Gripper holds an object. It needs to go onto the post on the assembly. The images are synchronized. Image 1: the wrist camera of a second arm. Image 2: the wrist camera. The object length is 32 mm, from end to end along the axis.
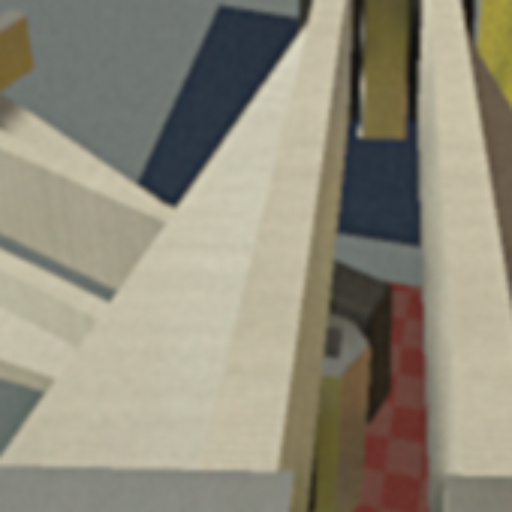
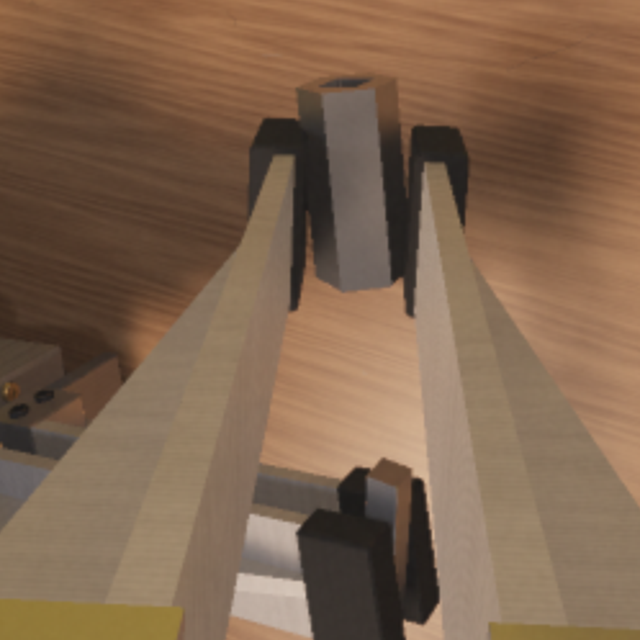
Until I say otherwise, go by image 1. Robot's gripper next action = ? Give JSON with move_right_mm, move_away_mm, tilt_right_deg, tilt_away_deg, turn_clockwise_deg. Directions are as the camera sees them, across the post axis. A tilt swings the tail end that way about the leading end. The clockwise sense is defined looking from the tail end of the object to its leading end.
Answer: {"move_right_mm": 8.6, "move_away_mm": 2.2, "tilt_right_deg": 1, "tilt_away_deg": 8, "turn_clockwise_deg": 2}
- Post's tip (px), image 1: (383, 123)
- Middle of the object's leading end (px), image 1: (321, 341)
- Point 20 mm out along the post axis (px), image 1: (379, 229)
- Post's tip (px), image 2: (389, 472)
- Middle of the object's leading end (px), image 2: (364, 273)
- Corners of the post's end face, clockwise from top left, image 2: (382, 457), (413, 468), (397, 488), (365, 476)
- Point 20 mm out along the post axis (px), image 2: (395, 372)
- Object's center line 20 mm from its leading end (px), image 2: (353, 155)
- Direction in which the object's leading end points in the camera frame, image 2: [0.09, 0.98, 0.20]
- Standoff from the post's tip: 41.4 mm
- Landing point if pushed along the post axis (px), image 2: (354, 494)
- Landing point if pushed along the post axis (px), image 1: (322, 133)
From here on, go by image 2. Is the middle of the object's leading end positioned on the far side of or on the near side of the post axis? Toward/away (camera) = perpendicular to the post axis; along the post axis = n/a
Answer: Near side
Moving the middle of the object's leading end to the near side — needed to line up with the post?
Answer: No
